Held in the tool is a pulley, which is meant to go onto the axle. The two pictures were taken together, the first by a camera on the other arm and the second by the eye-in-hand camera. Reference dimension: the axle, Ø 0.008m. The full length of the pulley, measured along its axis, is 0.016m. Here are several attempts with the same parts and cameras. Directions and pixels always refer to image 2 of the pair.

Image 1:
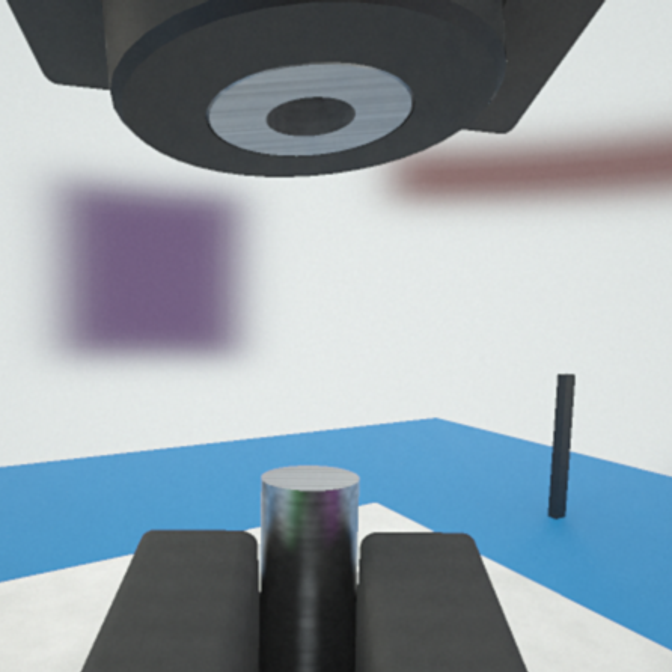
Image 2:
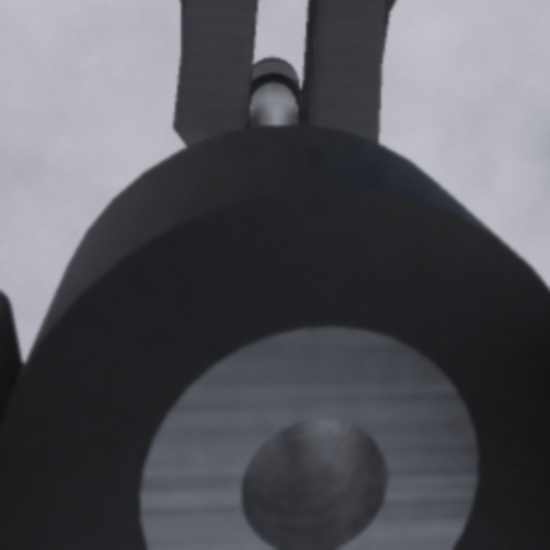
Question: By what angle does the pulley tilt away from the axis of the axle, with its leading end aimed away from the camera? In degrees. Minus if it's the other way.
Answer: -2
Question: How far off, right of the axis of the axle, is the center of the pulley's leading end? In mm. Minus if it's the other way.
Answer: -0.3
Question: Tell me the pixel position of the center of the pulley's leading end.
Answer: (281, 337)
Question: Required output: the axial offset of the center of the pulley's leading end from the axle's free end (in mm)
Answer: 31.6 mm

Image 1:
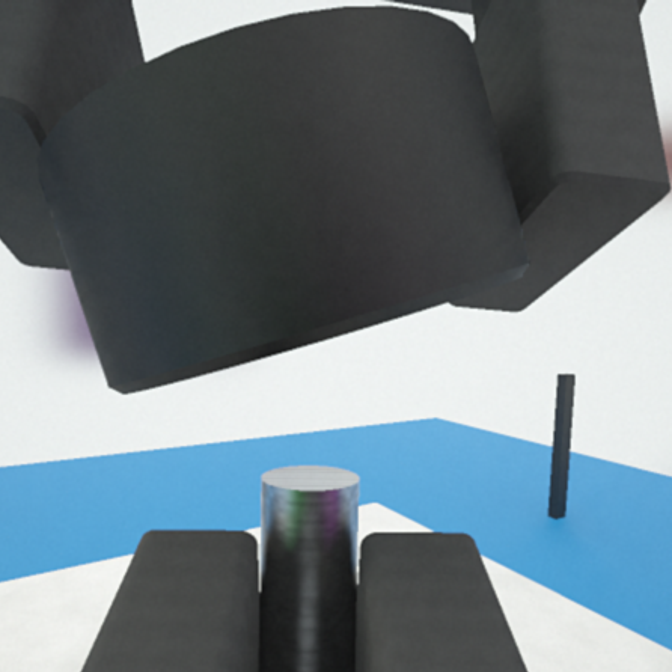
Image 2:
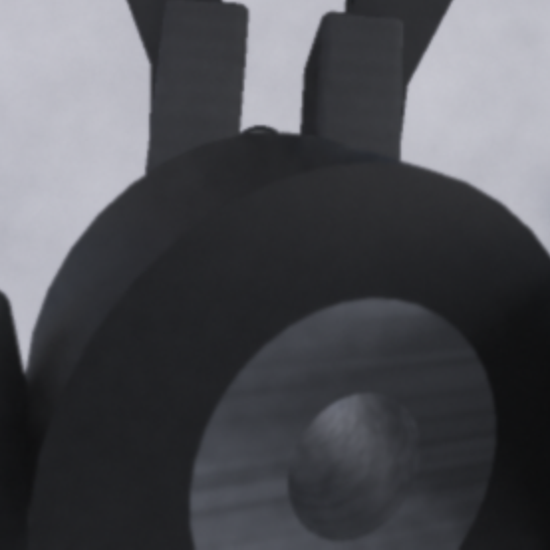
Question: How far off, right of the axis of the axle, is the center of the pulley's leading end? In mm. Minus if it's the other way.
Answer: -0.9
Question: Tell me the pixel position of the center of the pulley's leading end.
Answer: (263, 351)
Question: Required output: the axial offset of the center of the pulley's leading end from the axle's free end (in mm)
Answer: 11.8 mm

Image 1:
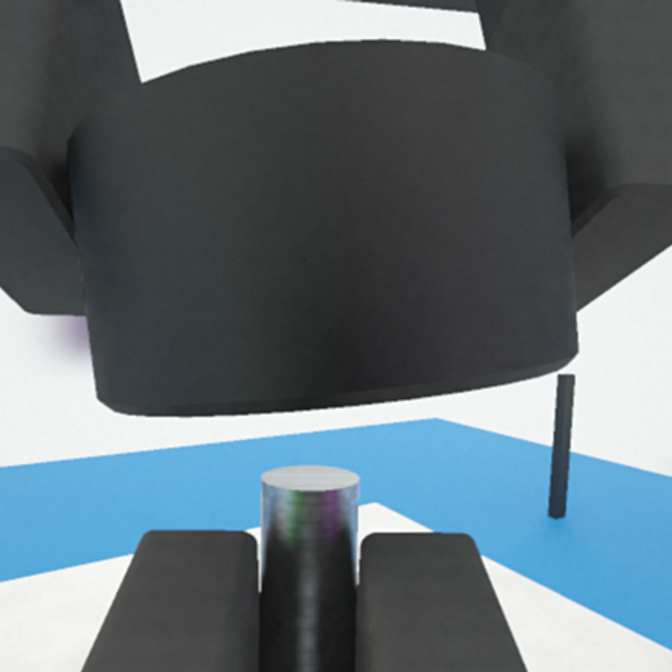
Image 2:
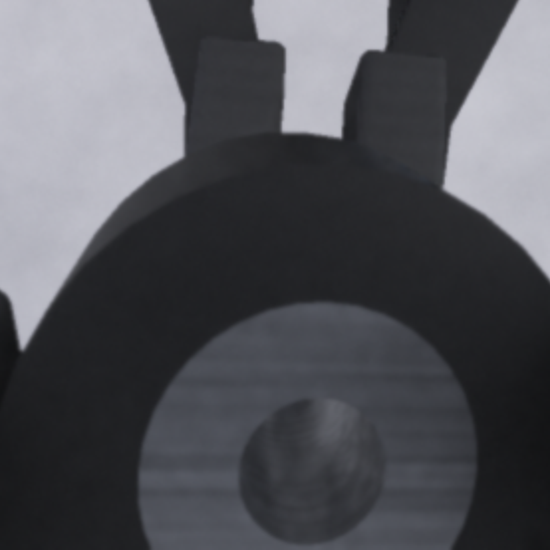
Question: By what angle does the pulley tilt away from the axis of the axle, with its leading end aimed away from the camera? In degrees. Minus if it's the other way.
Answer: 0
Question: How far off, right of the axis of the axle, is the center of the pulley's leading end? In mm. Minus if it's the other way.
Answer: -1.7
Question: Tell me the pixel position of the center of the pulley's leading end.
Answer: (283, 348)
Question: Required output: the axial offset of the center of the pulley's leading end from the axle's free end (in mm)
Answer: 8.3 mm
